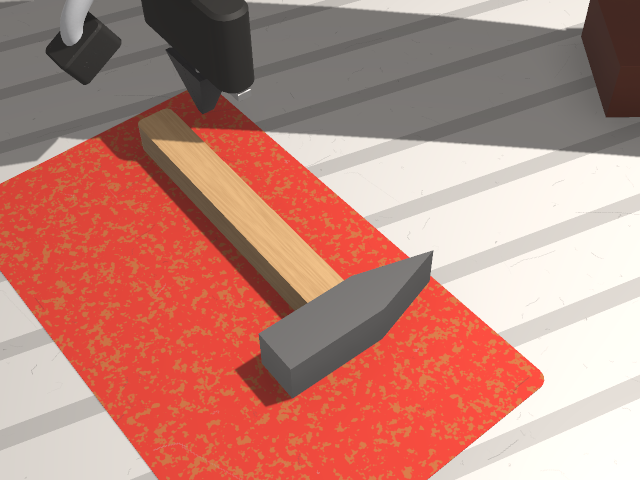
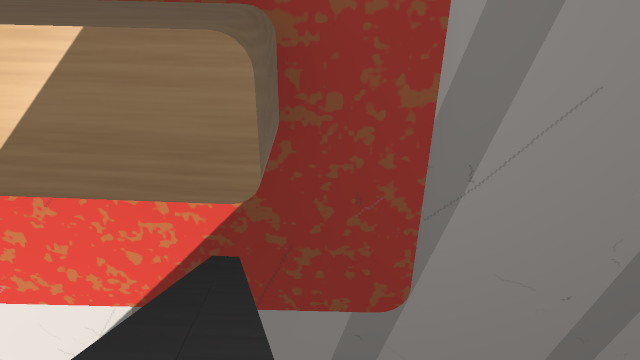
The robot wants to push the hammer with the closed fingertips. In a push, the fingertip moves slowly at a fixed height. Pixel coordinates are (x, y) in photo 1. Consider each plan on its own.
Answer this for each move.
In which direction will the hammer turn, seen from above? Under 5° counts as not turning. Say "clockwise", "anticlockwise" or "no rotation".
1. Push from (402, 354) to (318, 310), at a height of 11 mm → no rotation
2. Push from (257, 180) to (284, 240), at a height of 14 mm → anticlockwise
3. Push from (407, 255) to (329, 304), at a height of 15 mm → no rotation
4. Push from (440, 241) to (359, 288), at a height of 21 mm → clockwise
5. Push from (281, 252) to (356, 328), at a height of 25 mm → no rotation
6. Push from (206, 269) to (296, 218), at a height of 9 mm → clockwise
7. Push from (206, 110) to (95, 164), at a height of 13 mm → anticlockwise
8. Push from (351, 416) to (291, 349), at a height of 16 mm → clockwise
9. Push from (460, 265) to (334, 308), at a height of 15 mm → anticlockwise
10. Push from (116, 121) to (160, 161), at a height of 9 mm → no rotation
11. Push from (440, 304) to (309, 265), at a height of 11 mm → anticlockwise
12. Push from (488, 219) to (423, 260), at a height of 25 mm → no rotation
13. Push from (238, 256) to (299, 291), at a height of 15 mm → clockwise
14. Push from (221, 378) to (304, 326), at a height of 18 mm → no rotation
